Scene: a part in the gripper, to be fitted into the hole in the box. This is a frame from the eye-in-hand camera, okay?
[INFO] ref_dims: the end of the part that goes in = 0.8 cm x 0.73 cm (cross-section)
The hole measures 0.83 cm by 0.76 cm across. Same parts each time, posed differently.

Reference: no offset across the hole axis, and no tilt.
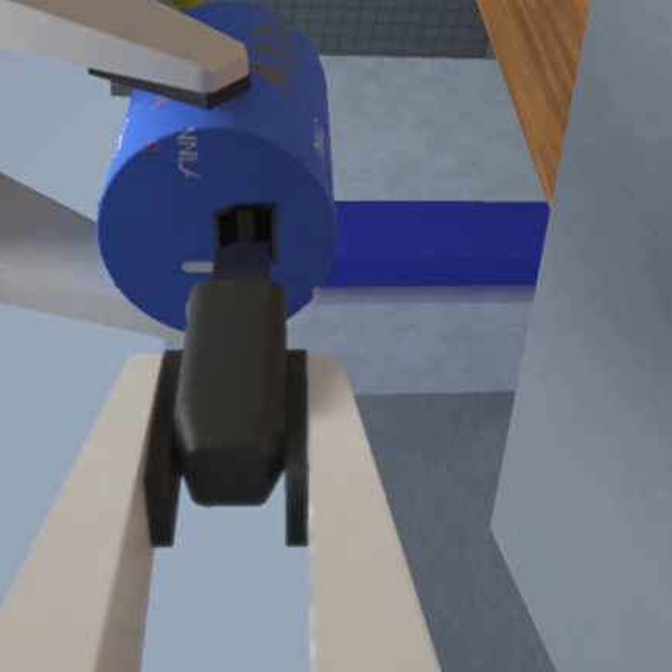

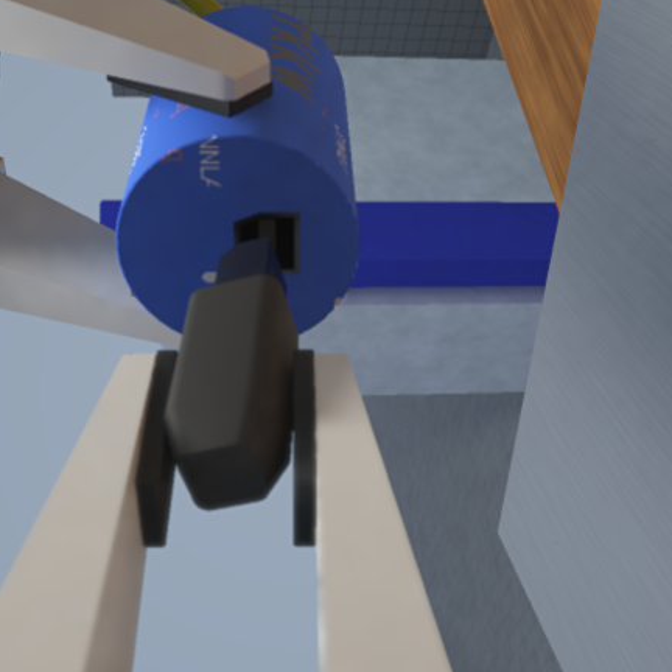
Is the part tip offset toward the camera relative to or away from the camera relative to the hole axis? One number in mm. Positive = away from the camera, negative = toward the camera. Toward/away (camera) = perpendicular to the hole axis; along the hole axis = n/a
0
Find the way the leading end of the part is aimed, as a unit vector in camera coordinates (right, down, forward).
[0.04, -0.61, 0.79]

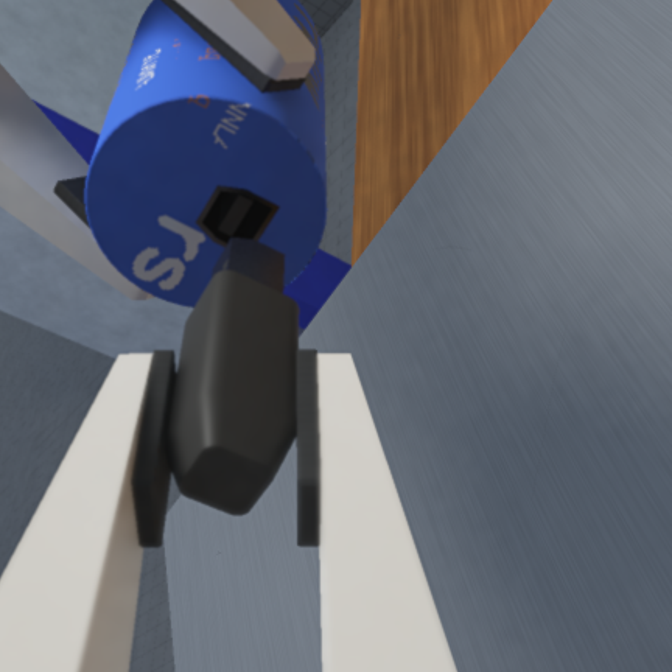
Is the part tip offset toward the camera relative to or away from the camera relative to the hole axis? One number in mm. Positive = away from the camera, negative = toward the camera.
1
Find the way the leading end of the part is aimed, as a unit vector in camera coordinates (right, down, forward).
[0.01, -0.63, 0.77]

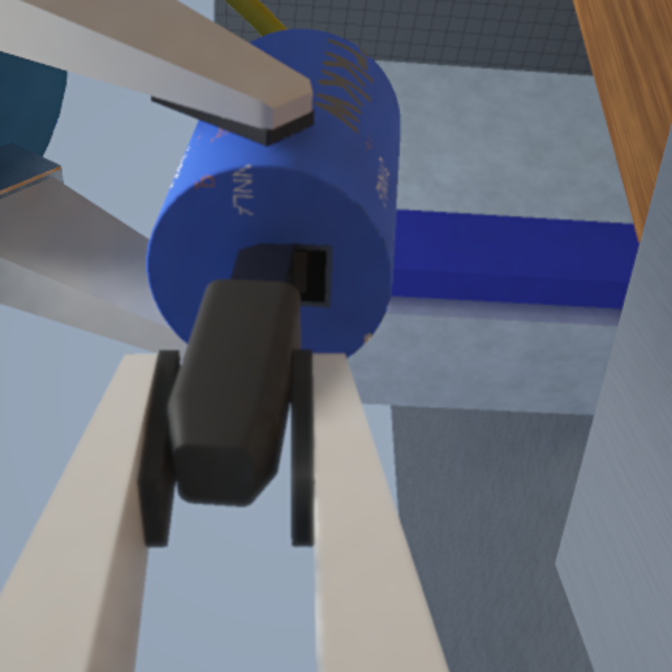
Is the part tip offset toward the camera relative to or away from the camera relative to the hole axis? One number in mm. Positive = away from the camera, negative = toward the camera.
-1
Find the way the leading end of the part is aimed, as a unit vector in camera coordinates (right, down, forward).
[0.11, -0.60, 0.79]

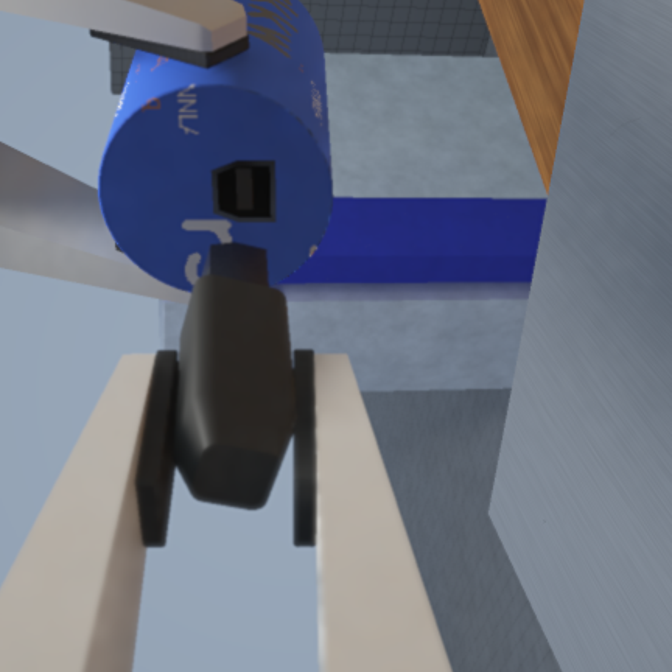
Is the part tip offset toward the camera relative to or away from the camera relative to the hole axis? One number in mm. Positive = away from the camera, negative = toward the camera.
3
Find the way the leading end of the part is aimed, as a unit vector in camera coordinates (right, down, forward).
[-0.06, -0.61, 0.79]

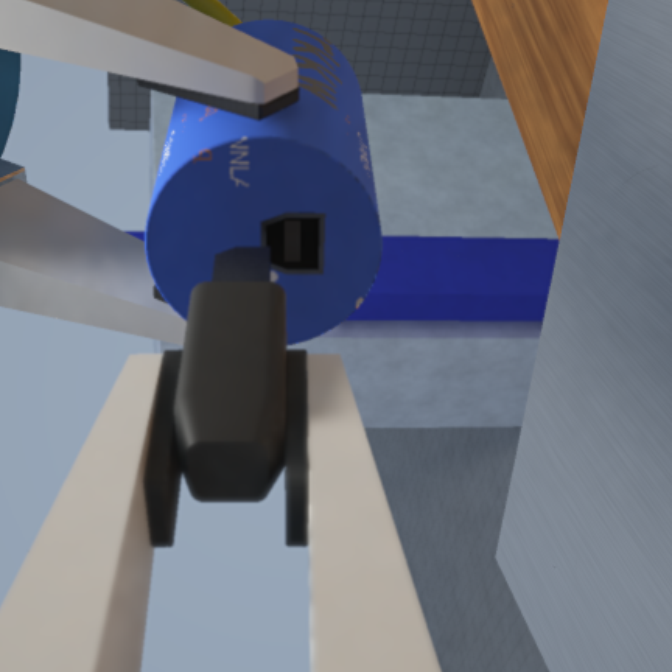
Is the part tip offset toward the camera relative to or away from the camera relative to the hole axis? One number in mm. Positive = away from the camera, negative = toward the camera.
0
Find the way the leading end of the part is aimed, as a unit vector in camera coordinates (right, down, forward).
[0.00, -0.59, 0.81]

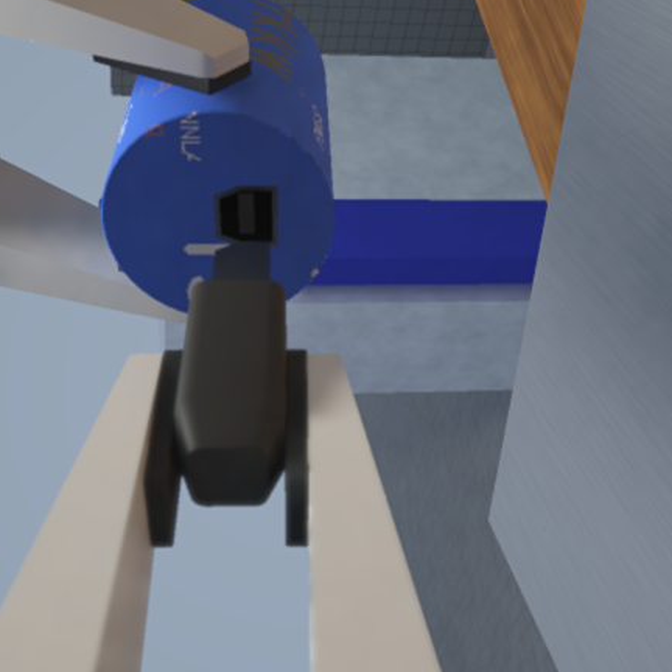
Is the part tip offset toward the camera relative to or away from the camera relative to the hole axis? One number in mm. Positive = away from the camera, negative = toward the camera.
0
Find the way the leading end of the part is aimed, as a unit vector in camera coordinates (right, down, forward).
[0.00, -0.61, 0.79]

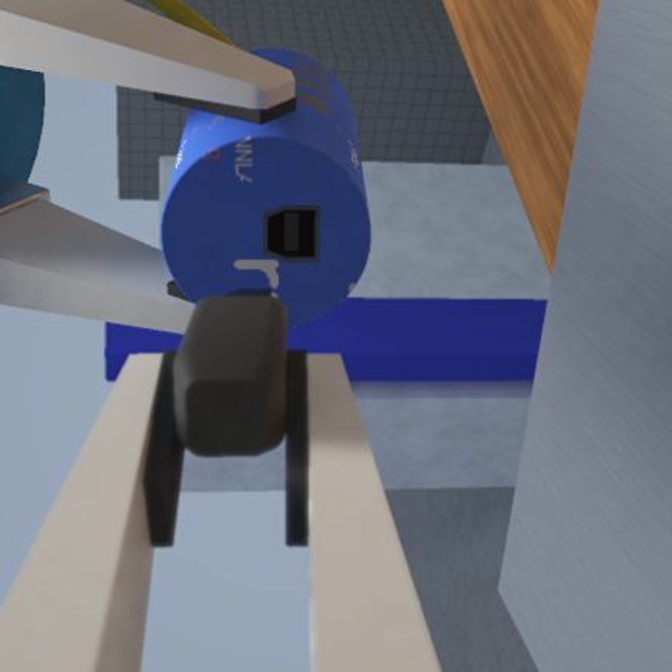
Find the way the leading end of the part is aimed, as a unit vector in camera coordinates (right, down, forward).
[0.00, -0.32, 0.95]
